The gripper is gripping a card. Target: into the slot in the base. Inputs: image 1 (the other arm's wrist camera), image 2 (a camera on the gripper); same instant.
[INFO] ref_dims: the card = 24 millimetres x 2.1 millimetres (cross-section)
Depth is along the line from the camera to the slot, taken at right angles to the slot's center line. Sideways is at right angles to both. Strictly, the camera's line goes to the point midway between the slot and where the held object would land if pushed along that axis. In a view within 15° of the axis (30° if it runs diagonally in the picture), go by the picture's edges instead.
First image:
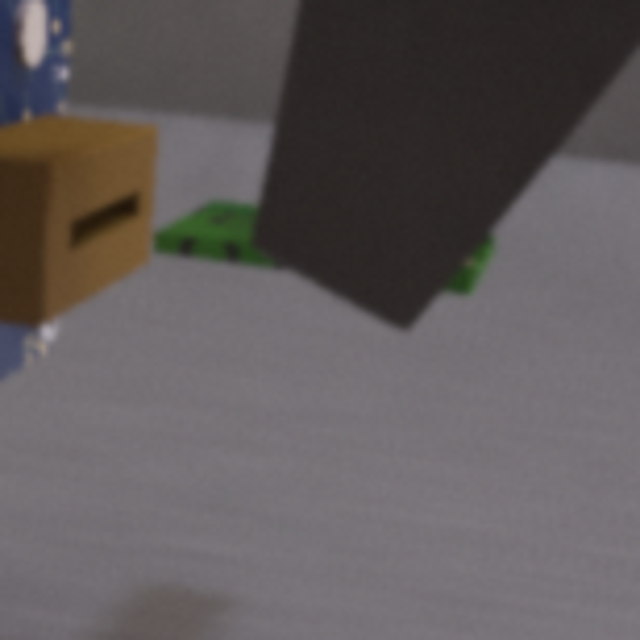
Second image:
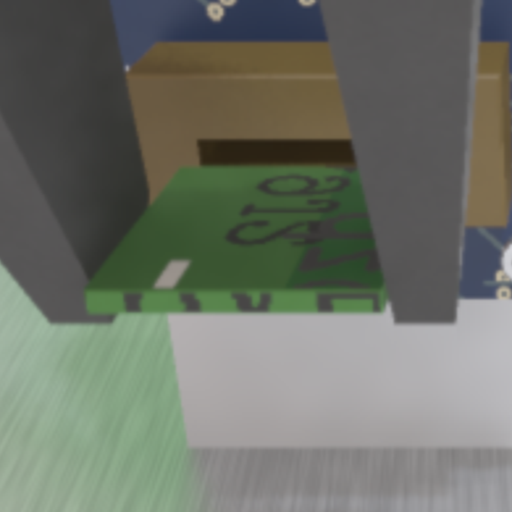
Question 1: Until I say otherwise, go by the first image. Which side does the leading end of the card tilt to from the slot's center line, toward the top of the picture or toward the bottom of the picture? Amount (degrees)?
down, 0.2°
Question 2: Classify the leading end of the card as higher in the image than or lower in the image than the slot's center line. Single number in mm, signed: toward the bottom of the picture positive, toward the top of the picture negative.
-0.5
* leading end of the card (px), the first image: (184, 224)
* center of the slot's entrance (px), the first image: (106, 219)
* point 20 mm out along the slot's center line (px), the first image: (289, 242)
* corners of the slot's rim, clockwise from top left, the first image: (71, 221), (140, 189), (138, 216), (68, 252)
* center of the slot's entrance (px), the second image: (319, 154)
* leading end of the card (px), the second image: (304, 176)
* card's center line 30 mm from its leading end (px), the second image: (238, 293)
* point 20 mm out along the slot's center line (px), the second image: (283, 221)
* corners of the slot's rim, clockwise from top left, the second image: (196, 139), (439, 139), (440, 168), (200, 168)
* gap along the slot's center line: 8.6 mm
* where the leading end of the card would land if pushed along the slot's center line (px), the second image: (318, 149)
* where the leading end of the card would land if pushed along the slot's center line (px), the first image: (107, 214)
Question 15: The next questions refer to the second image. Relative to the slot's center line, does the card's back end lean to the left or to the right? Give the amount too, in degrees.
left, 0.2°
